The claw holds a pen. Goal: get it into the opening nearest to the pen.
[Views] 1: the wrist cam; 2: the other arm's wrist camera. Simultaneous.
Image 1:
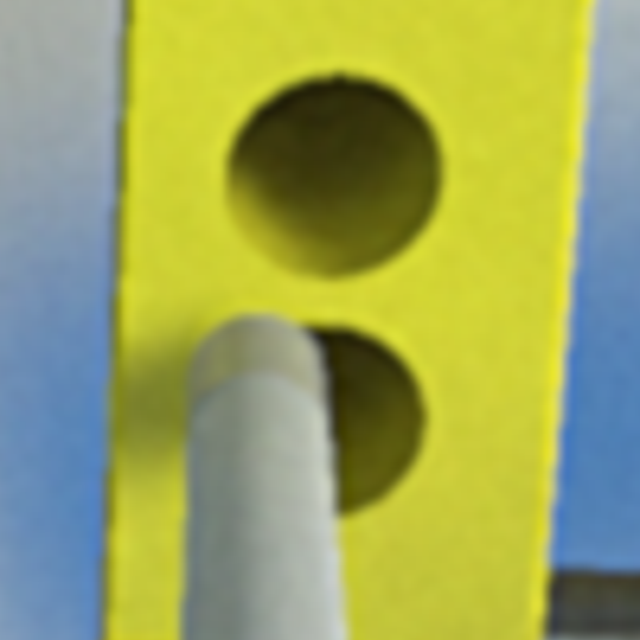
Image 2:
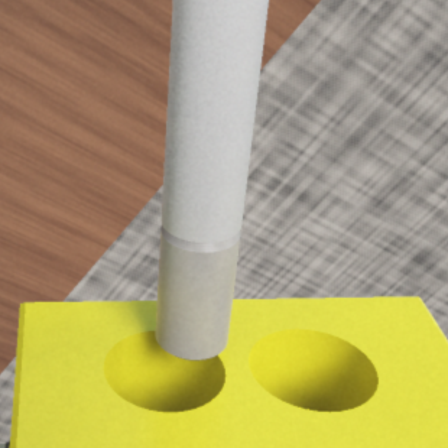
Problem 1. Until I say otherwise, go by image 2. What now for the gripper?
Move the pen 2.4 mm left and 4.1 mm towards the camera. Then guide it straight in.
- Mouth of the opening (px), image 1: [318, 422]
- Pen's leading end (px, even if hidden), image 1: [255, 369]
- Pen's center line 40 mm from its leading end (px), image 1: [260, 601]
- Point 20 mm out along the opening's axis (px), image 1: [327, 531]
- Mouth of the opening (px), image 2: [163, 369]
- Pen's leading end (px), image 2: [190, 343]
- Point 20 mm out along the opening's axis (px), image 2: [174, 192]
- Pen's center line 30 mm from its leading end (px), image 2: [215, 59]
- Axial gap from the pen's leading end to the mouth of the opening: 0.2 mm
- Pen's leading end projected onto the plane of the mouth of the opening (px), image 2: [190, 344]
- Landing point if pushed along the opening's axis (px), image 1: [255, 368]
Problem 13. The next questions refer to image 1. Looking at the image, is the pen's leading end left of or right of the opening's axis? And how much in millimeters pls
Left, 3.3 mm
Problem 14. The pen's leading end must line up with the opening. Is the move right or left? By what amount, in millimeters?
Right, 3.3 mm
